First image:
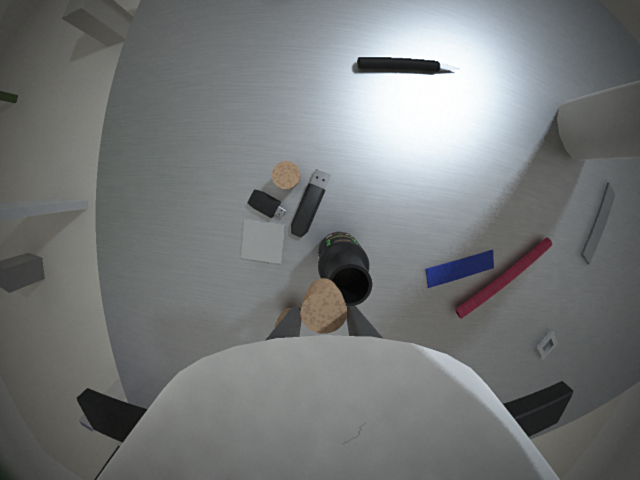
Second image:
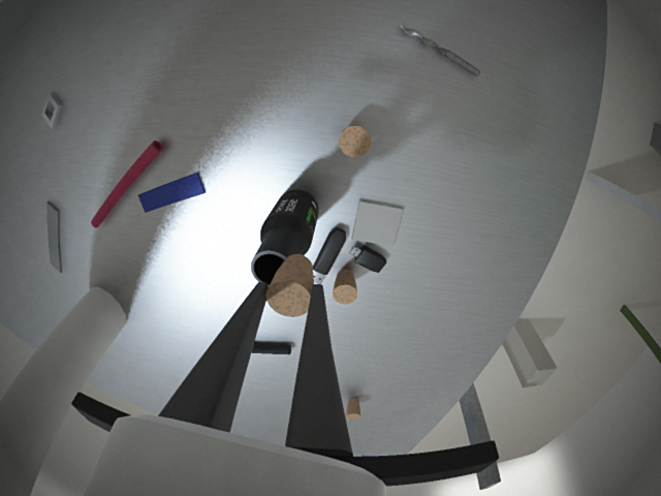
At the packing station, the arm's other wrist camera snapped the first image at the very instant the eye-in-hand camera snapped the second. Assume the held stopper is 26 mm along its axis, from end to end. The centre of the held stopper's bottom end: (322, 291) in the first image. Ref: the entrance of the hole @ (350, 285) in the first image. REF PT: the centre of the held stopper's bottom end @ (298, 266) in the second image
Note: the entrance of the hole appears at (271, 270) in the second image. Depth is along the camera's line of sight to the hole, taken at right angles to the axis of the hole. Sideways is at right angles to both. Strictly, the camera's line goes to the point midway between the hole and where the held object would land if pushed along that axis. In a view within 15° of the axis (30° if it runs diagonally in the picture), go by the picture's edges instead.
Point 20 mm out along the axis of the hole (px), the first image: (355, 300)
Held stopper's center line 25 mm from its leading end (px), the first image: (323, 312)
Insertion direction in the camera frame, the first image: [0.00, -0.16, 0.99]
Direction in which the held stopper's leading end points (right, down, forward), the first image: [-0.01, -0.17, 0.99]
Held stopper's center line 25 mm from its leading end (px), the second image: (288, 299)
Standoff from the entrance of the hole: 0.2 mm
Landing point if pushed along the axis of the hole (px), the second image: (298, 266)
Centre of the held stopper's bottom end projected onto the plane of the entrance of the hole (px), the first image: (322, 291)
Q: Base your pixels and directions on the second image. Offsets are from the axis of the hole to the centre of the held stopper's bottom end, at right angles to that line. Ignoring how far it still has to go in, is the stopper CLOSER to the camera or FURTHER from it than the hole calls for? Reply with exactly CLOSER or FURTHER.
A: CLOSER
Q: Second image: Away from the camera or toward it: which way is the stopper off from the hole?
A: toward
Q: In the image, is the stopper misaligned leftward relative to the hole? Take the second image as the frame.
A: No
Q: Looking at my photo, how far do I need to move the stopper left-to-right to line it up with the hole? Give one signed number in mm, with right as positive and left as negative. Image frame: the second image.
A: -12.0 mm
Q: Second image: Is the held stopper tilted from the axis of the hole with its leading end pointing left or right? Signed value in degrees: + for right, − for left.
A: 1
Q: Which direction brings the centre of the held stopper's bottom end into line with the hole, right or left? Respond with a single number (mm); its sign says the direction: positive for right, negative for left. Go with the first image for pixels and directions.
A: 14.2
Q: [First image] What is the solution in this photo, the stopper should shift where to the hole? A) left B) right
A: B
